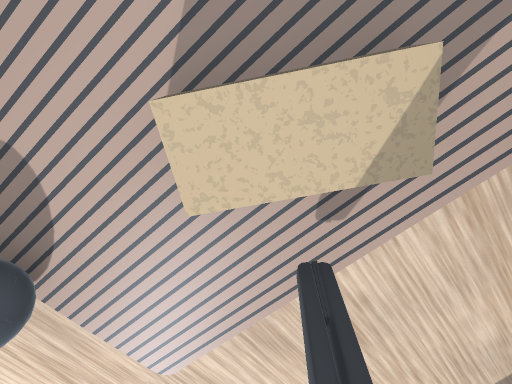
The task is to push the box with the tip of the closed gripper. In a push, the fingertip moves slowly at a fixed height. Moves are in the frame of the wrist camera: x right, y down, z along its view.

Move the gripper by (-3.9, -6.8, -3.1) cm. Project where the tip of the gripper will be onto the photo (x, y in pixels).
(226, 111)

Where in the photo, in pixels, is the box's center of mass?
(294, 133)

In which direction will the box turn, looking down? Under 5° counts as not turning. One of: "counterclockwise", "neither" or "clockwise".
clockwise
